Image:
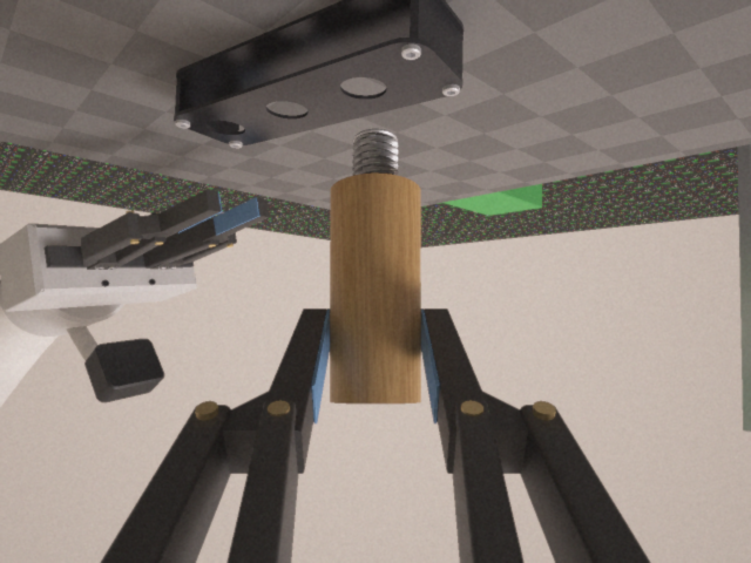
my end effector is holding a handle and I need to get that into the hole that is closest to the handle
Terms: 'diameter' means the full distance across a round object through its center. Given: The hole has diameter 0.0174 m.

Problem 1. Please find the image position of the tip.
(375, 139)
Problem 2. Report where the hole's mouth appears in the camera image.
(363, 88)
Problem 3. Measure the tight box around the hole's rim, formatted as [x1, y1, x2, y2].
[339, 77, 386, 99]
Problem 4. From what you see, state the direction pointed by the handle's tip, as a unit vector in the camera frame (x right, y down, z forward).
[0.00, -0.98, 0.21]
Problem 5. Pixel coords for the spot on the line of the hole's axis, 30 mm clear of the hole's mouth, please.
(360, 168)
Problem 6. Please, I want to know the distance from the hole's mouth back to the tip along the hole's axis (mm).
22.8
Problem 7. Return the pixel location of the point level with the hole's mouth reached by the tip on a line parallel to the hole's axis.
(377, 75)
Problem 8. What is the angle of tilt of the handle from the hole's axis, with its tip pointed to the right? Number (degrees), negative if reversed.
-1.4
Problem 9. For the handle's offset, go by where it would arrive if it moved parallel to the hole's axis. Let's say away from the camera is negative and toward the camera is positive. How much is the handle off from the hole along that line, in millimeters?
+10.6 mm
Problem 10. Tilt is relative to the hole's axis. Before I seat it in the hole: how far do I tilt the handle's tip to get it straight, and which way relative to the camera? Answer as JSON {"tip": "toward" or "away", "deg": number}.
{"tip": "toward", "deg": 8.5}
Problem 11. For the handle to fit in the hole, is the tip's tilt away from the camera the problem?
Yes
